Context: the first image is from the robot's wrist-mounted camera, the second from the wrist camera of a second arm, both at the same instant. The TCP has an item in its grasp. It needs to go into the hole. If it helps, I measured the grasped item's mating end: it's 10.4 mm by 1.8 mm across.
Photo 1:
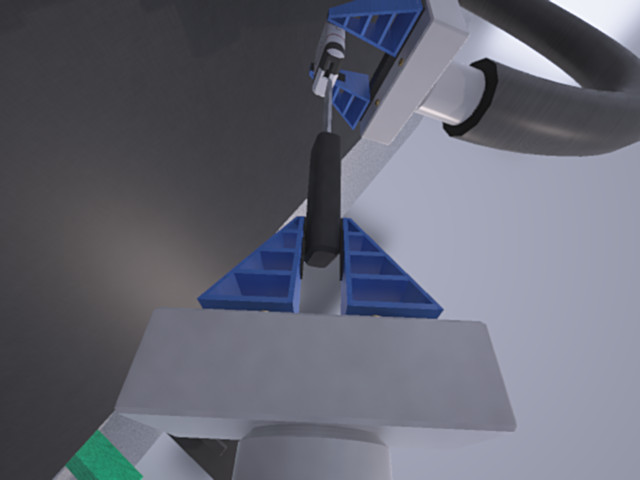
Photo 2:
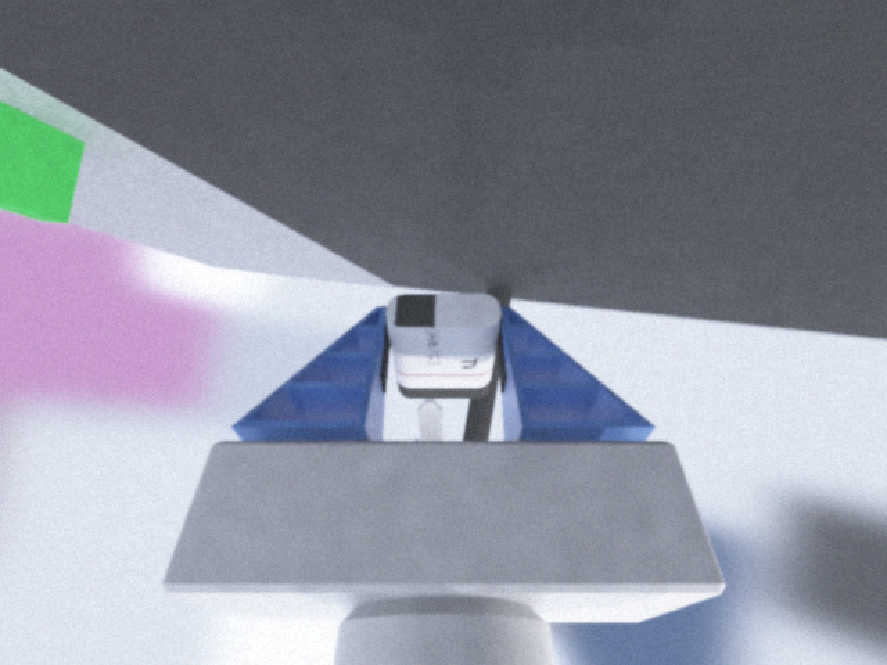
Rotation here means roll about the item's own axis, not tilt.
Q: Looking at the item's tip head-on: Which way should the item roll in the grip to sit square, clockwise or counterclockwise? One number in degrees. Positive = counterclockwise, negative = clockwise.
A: -17

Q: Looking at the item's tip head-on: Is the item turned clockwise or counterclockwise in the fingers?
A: Counterclockwise

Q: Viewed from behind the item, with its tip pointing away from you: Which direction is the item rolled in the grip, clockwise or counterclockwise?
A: Clockwise

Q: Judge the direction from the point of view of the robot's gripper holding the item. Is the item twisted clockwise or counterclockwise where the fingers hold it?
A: Clockwise
